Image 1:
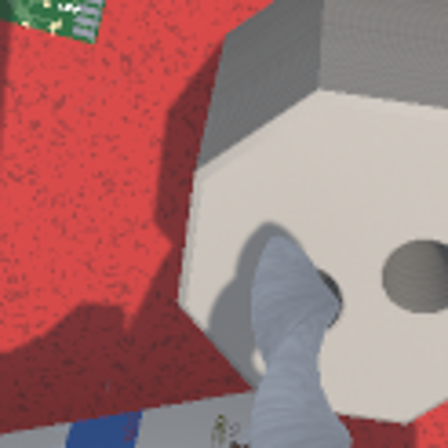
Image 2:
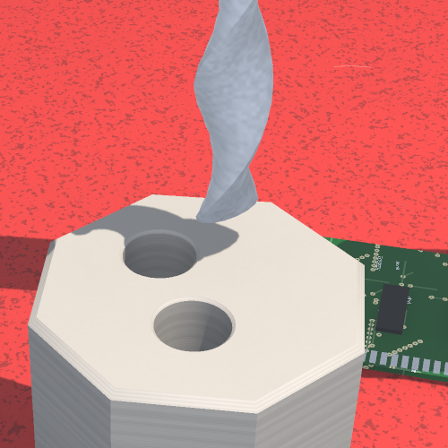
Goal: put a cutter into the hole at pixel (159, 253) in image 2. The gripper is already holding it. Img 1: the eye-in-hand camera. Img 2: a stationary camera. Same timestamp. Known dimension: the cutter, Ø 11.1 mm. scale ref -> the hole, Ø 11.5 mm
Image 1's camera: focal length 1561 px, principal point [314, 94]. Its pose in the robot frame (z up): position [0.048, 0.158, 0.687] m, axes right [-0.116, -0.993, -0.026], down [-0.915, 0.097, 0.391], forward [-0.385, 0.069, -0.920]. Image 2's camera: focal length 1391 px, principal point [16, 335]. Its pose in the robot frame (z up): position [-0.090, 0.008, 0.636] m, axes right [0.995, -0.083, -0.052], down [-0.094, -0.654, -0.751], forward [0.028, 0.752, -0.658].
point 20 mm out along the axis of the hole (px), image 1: [294, 386]
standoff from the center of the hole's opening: 8 mm
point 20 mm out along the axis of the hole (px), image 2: [161, 145]
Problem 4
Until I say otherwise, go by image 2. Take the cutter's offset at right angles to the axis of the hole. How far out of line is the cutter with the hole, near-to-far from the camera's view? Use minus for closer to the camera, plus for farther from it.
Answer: +1 mm
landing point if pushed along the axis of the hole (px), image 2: [224, 250]
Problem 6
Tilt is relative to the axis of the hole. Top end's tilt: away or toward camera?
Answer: toward
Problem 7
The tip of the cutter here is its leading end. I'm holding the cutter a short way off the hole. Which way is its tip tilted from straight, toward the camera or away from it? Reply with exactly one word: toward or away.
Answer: away
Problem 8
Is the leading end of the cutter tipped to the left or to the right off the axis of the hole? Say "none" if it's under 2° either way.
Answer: none
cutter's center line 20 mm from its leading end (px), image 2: [232, 97]
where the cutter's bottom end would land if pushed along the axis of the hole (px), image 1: [296, 238]
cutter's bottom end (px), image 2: [227, 207]
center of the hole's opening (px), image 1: [300, 304]
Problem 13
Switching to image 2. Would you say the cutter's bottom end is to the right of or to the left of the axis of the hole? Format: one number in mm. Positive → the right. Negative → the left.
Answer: 10
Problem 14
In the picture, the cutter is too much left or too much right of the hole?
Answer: Too much right
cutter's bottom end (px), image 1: [294, 268]
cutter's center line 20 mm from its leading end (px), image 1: [297, 354]
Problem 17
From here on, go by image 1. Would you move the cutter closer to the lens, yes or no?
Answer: No
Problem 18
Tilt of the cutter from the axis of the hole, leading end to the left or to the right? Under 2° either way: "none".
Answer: left
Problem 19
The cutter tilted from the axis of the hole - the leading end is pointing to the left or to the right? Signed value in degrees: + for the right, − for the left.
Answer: -3
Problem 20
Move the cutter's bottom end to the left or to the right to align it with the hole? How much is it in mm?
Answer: right, 1 mm
